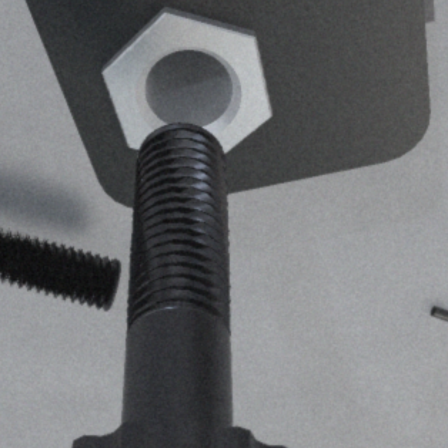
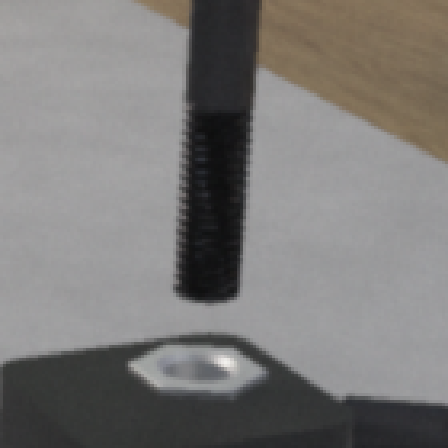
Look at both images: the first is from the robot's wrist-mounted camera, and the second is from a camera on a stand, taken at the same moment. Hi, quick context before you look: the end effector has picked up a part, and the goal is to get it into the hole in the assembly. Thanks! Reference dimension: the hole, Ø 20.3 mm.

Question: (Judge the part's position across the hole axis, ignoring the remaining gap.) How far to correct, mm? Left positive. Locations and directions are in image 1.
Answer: -1.4 mm
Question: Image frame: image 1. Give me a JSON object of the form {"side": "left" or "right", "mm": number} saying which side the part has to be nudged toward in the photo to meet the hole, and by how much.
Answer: {"side": "right", "mm": 1.4}
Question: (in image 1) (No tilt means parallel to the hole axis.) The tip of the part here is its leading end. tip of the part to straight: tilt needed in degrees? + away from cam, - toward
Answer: -2.2°
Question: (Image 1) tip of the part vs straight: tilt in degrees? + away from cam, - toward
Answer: +2.2°
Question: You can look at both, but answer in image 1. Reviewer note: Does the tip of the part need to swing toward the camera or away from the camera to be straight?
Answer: The tip needs to swing 2.2° toward the camera.
